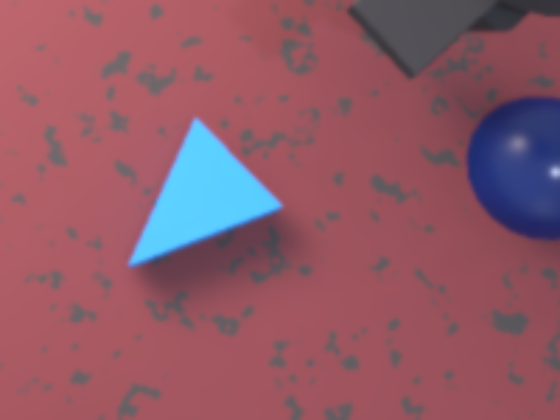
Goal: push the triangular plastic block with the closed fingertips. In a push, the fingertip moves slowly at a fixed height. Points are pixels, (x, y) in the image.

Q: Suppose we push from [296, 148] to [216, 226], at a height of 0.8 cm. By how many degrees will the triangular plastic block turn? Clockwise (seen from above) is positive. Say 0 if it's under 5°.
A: 41
